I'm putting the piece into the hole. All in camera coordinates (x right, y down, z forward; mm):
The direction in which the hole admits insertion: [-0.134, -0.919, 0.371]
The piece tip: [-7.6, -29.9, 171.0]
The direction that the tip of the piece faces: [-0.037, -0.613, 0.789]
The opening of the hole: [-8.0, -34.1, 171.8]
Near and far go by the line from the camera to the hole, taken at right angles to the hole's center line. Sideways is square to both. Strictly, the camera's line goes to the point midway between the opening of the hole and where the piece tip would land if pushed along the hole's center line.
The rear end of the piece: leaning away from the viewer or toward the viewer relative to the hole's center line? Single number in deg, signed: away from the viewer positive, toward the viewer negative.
-30.4
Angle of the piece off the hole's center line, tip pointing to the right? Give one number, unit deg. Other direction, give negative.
3.6
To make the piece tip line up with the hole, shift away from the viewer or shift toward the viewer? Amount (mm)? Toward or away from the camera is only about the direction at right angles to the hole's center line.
Toward, 0.9 mm
